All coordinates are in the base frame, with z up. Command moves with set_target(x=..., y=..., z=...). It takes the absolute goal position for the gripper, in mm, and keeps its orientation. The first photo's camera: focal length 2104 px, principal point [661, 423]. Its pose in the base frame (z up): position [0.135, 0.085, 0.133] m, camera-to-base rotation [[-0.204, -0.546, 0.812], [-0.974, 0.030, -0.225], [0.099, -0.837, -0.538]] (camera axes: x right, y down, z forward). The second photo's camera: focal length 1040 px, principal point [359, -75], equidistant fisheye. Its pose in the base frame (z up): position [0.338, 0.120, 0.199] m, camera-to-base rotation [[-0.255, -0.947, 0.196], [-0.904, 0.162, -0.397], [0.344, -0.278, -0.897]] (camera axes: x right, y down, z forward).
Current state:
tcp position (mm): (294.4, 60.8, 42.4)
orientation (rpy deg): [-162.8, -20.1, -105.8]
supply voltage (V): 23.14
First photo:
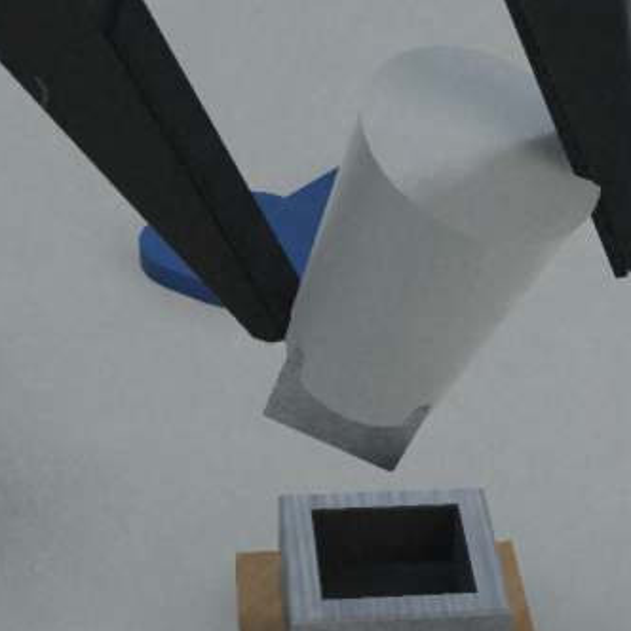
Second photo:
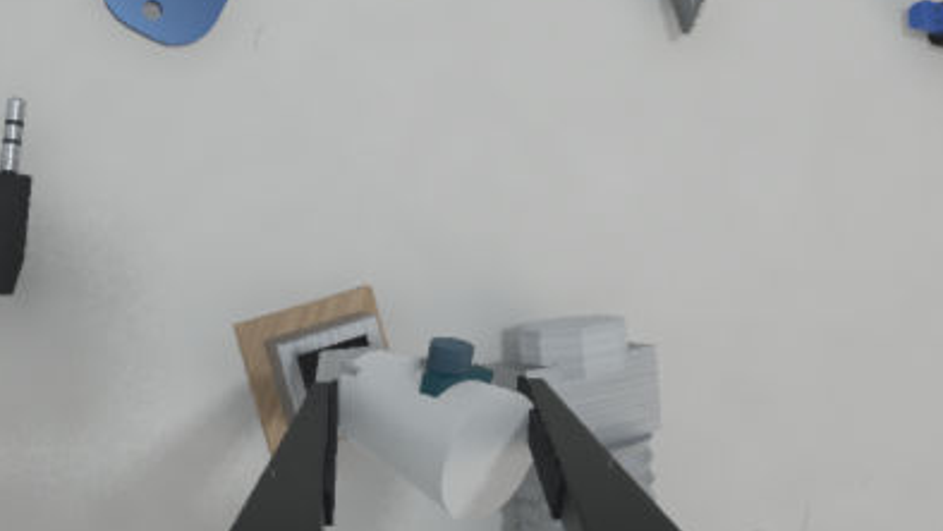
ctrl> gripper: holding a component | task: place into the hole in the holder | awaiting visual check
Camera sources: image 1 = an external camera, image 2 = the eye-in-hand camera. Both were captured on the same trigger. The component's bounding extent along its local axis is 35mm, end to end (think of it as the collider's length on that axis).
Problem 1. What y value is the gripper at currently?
60.8 mm

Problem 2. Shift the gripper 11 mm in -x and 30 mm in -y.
set_target(x=283.4, y=30.8, z=42.4)
